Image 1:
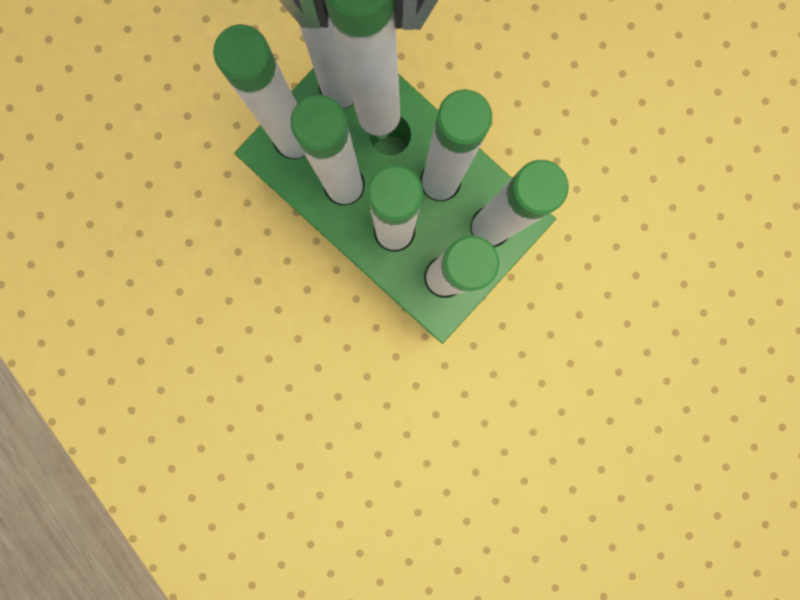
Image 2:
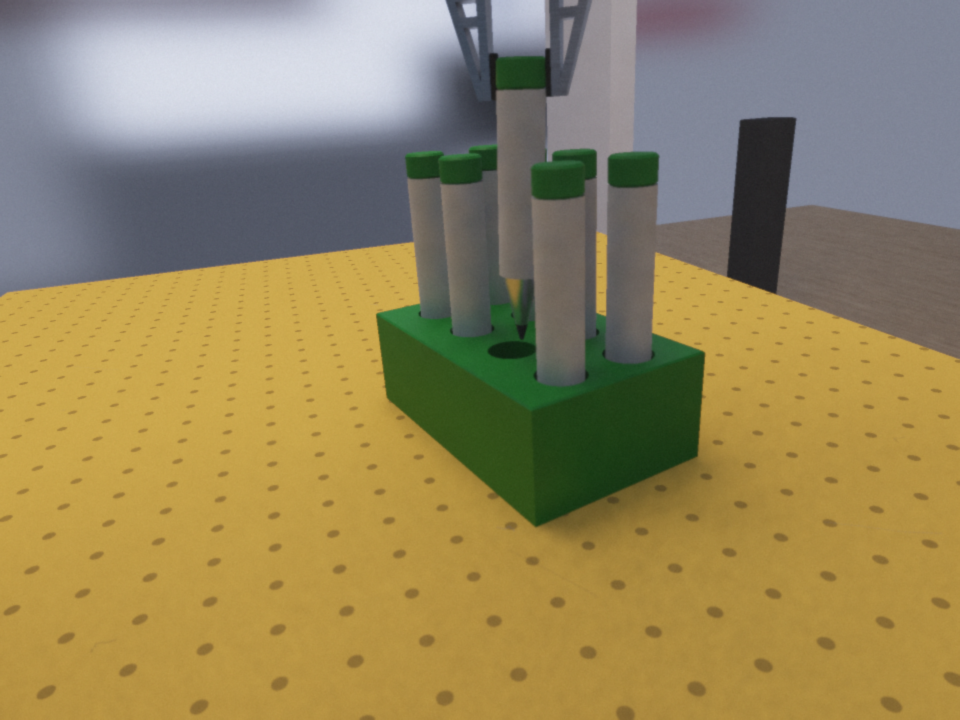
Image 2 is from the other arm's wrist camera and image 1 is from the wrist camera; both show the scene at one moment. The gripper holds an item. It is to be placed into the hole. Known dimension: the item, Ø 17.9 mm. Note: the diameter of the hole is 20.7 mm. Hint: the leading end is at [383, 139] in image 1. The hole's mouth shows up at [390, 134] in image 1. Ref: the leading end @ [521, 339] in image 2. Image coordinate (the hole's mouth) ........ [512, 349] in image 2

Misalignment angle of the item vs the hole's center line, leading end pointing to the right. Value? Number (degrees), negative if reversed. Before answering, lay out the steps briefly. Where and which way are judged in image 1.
Leading end at [383, 139]
50 mm back along its center line: [374, 89]
If it were straight, that would be at [379, 89]
The difference has a component of 5.0 px to the left
At about 2.69 px/mm, that's 5.0 / 2.69 = 1.9 mm
Its rear end leans asin(1.9 / 50) = 2° that way, so its leading end points to the right
Answer: +2
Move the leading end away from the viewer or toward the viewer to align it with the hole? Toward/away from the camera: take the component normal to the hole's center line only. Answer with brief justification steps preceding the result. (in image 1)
Image 1: leading end at [383, 139], hole at [390, 134]
Image 2: leading end at [521, 339], hole at [512, 349]
Let g be the gap along the axis, d the offset away from image 1's camera, and s the offset to the right in image 1
s ≈ -3.6 mm
In image 1 it looks -2.0 mm out along the axis: 0.35 g + 0.94 d + 0.02 s = -2.0
In image 2 it looks 4.3 mm out along the axis: 0.93 g - 0.35 d + 0.08 s = 4.3
Solving: g = 3.6 mm, d = -3.4 mm
Answer: Away
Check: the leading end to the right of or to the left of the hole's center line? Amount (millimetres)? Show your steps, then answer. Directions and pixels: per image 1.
Leading end at [383, 139], hole at [390, 134]
Gap along the axis ≈ 3.7 mm
Pushed straight in, it lands at [383, 141]
Its miss has a component of 7.3 px to the left
Scale that way ≈ 2.04 px/mm
Offset = 7.3 / 2.04 = 3.6 mm
Answer: Left, 3.6 mm
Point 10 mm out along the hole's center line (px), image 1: [390, 126]
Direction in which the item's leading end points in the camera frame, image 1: [0.02, 0.01, 1.00]
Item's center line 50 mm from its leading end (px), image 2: [521, 218]
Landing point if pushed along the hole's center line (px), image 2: [522, 347]
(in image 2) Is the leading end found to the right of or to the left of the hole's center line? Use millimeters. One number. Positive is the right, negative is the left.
+4.2
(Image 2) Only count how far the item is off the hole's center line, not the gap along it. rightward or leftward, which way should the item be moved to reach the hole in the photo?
leftward
